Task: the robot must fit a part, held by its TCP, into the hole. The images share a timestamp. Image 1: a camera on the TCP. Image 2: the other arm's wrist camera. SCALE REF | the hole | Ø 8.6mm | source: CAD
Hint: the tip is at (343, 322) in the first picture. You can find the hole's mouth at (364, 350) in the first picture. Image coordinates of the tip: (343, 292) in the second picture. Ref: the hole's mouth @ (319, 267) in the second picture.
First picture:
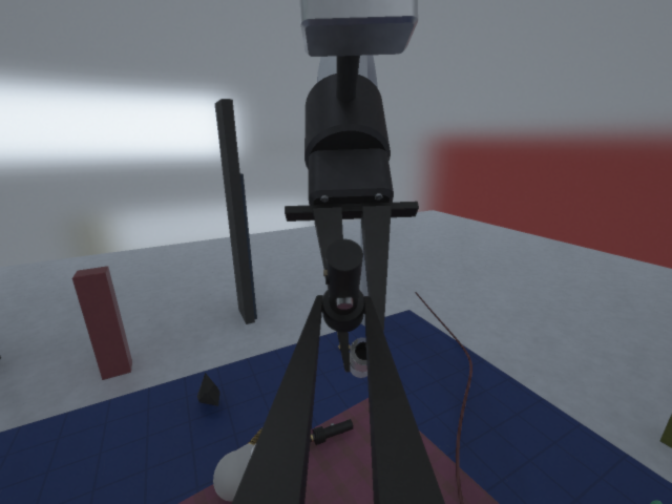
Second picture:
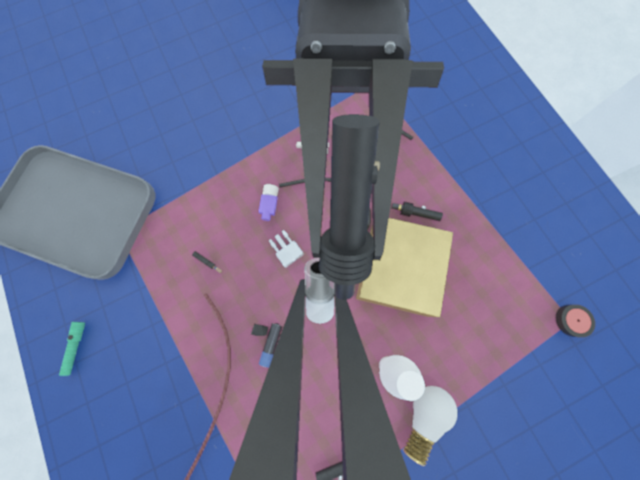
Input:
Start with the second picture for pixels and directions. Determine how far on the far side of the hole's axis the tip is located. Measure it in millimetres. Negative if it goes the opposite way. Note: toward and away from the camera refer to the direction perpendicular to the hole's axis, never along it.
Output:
-14.0
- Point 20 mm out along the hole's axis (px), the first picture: (366, 338)
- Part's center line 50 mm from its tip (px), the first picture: (344, 276)
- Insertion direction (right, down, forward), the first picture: [0.01, 0.53, 0.85]
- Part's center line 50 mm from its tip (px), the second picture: (351, 174)
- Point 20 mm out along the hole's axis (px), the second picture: (319, 229)
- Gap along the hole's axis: 0.2 mm
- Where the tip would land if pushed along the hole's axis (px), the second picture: (343, 292)
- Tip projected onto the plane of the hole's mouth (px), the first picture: (343, 322)
